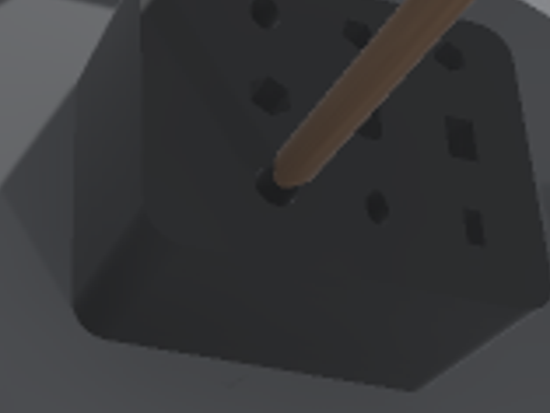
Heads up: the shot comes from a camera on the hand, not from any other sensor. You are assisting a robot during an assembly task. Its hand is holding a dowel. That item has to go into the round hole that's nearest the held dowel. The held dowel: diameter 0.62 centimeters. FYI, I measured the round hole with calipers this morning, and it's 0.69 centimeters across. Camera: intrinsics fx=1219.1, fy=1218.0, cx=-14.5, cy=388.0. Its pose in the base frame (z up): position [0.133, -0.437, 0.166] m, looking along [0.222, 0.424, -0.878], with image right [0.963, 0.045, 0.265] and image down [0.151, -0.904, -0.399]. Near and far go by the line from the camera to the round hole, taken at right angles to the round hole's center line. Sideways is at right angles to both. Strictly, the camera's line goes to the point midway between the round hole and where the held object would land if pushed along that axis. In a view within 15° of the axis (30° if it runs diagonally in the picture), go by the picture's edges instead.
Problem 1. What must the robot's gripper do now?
It's lined up and straight, so guide it straight in.

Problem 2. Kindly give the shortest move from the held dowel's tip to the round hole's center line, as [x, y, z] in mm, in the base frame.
[0.1, 0.2, 0.0]

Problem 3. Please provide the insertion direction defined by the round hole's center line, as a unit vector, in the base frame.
[0.00, 0.00, -1.00]

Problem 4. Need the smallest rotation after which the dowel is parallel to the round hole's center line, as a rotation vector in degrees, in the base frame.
[0, 0, 0]

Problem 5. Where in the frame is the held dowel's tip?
(282,179)

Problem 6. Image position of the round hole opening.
(276,186)

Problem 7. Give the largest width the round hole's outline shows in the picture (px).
46 px

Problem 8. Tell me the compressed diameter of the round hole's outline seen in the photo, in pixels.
34 px

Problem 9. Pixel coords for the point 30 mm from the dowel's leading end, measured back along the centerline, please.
(398,46)

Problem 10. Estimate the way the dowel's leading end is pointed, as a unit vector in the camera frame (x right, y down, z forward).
[-0.27, 0.40, 0.88]

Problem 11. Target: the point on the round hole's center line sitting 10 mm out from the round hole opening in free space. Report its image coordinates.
(310,147)

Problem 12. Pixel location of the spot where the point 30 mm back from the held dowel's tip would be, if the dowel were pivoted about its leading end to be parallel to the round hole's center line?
(398,47)

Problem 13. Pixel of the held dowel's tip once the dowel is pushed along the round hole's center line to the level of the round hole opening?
(275,187)

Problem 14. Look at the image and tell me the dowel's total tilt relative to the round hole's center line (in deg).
0 degrees
